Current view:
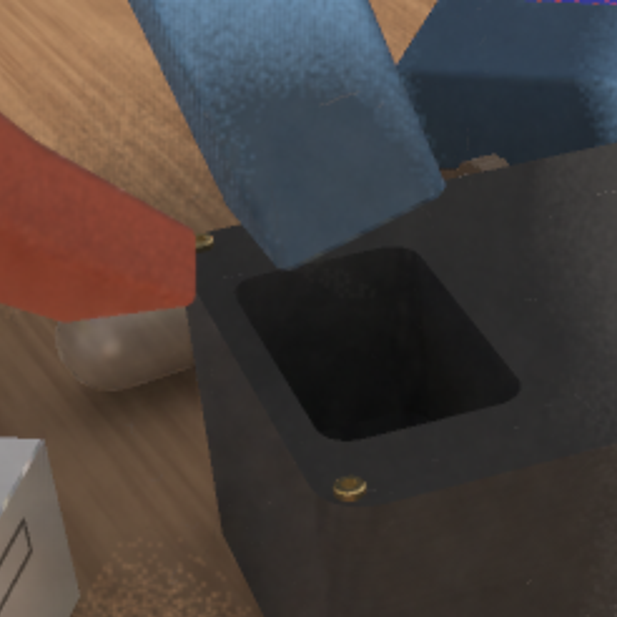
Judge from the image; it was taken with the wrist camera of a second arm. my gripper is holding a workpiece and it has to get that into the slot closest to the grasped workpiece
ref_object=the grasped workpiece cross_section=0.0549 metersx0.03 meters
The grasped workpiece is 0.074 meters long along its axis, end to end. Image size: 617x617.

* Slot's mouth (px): (371, 336)
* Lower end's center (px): (331, 200)
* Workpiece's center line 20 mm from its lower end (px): (281, 90)
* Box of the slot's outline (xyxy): [225, 241, 532, 448]
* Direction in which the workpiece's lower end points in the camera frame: [0.37, 0.78, 0.49]
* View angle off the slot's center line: 60°
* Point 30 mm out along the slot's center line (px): (357, 182)
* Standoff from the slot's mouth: 27.6 mm
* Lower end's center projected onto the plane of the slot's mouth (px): (345, 341)
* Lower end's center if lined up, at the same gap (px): (358, 195)
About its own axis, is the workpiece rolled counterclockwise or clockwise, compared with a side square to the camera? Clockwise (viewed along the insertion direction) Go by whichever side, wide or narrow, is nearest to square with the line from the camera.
Counterclockwise
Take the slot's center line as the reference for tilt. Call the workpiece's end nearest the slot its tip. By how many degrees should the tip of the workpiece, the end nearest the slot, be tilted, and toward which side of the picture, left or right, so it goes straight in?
19° to the left
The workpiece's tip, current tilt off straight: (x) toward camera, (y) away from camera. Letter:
x
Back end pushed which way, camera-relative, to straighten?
Toward the camera.
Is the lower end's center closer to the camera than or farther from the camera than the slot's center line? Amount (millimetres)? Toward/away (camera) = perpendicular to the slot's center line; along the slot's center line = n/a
1.1 mm closer
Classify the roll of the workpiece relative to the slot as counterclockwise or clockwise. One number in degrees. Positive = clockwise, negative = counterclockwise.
2
